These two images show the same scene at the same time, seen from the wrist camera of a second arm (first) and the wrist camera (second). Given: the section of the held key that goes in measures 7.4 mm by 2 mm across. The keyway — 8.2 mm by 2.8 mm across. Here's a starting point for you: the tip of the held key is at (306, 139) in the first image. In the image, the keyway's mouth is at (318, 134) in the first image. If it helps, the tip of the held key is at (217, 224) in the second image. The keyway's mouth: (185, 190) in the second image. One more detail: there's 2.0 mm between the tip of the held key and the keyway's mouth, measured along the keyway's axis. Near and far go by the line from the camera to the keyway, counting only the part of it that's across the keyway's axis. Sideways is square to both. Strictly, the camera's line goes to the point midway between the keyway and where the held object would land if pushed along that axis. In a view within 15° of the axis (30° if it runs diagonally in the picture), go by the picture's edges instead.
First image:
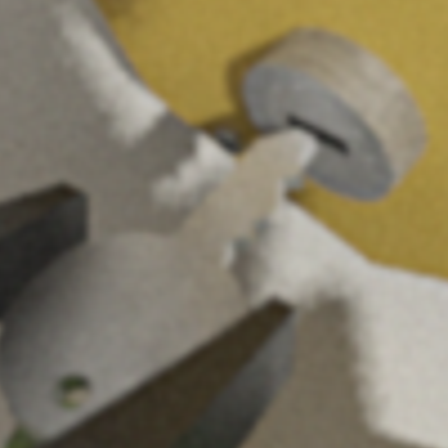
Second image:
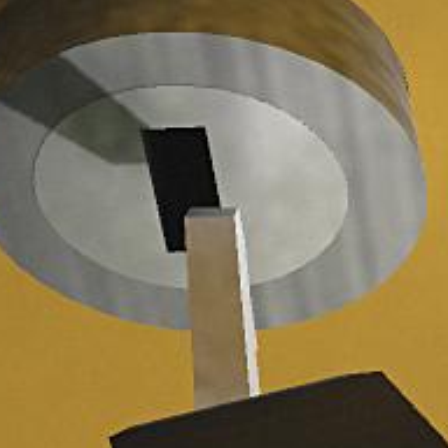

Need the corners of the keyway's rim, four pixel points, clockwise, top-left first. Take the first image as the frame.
(285, 111), (347, 141), (350, 157), (289, 127)
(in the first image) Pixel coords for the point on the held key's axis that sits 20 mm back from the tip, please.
(188, 272)
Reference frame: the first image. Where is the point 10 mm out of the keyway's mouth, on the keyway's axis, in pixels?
(261, 198)
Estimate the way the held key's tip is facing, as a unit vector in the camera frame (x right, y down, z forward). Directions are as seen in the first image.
[0.58, -0.67, 0.47]
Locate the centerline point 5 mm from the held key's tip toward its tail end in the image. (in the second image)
(224, 311)
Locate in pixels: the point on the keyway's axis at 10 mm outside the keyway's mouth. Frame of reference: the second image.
(195, 364)
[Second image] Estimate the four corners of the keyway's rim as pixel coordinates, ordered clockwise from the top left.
(139, 128), (205, 125), (230, 251), (167, 251)
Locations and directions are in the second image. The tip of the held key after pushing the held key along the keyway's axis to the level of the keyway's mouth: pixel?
(215, 192)
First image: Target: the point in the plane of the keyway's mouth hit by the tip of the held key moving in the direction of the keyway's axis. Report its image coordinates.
(317, 127)
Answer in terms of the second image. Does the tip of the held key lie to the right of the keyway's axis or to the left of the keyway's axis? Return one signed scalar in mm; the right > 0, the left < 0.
1.2
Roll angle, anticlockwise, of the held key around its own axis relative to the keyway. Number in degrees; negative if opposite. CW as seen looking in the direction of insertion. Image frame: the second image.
0
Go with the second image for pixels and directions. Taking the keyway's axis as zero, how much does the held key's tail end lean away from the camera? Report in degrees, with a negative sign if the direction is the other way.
0
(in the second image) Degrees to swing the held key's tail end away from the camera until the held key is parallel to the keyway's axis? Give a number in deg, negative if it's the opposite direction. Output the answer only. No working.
0
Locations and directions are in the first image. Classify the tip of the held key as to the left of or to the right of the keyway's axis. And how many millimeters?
0.5 mm left
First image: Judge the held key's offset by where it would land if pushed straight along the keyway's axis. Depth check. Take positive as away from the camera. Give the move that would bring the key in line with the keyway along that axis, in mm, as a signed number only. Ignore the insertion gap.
+1.1
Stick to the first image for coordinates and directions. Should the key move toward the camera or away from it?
away
